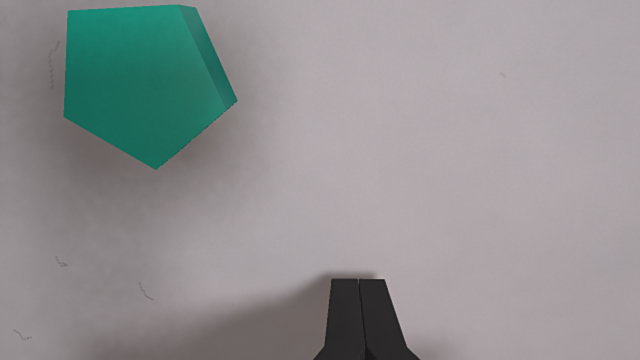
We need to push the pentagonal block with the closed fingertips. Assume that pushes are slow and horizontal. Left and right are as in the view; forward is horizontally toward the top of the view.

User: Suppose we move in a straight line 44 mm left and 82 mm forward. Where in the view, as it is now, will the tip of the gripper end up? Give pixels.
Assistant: (203, 55)

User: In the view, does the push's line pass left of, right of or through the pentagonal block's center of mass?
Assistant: Right of it

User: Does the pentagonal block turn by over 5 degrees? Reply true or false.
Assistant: true
